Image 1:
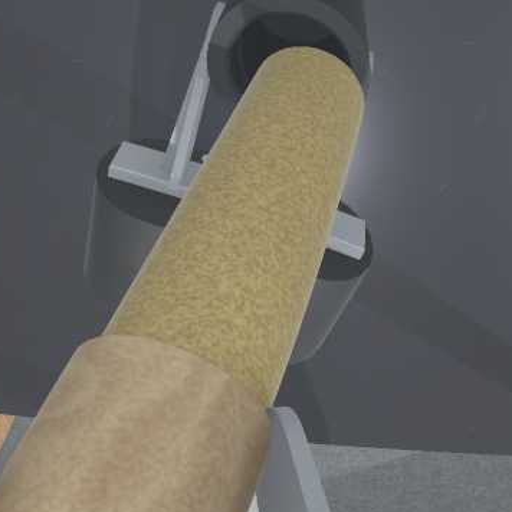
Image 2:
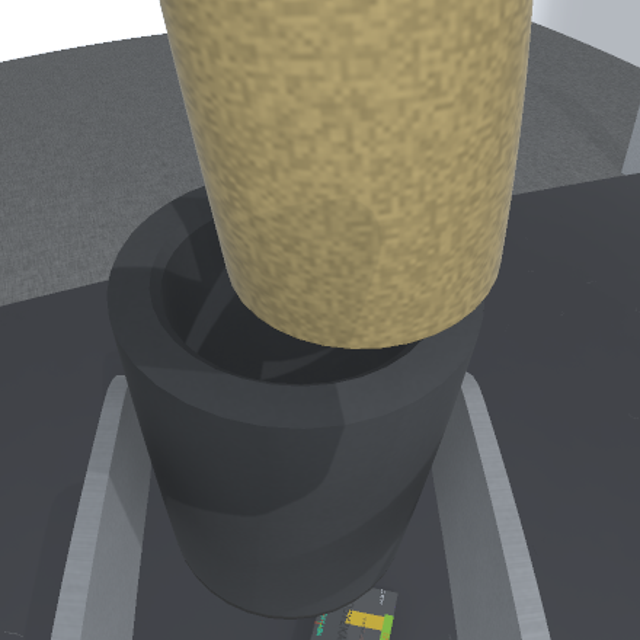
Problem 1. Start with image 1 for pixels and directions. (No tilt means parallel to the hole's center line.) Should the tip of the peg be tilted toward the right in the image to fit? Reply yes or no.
no
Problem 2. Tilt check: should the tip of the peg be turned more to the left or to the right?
left
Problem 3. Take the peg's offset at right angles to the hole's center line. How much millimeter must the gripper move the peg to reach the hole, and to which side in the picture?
7 mm to the left
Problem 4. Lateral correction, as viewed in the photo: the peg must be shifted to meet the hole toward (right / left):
Left
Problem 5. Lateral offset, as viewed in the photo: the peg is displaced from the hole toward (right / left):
Right
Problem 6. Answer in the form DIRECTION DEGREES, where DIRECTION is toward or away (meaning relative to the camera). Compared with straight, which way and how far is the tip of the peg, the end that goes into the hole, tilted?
toward 2
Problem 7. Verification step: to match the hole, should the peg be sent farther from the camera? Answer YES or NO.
NO
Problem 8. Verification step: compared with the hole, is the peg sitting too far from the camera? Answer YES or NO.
YES
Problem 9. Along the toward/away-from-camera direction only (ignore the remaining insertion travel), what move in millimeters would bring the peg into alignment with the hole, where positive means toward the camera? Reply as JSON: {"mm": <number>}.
{"mm": 4}
